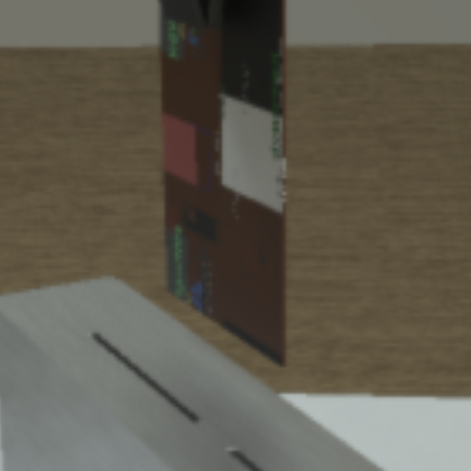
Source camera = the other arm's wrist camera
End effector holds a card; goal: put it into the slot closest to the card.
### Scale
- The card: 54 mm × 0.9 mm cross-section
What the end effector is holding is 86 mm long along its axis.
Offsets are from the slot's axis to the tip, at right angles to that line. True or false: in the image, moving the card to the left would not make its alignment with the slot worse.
True

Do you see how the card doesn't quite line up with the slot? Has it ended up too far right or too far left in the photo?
It's ended up too far right.

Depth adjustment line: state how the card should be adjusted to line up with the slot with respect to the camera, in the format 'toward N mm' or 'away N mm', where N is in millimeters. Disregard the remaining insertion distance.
toward 5.0 mm
